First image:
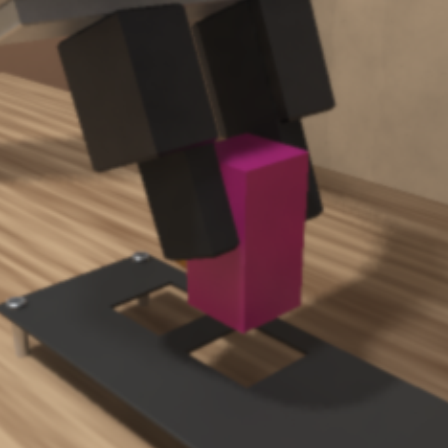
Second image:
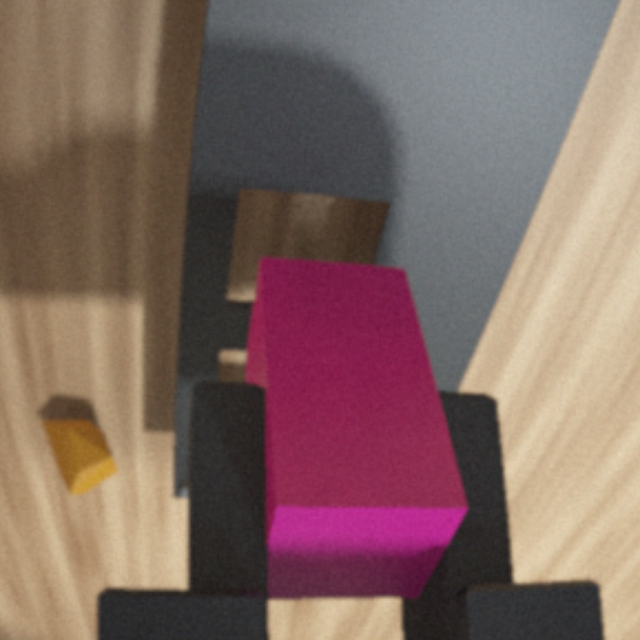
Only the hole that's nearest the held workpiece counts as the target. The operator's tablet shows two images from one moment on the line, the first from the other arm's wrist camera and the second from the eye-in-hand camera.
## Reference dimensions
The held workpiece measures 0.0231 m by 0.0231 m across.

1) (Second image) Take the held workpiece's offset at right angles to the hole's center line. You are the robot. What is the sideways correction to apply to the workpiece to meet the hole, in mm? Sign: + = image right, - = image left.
-1 mm

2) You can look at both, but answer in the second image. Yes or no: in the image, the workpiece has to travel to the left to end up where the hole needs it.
Yes
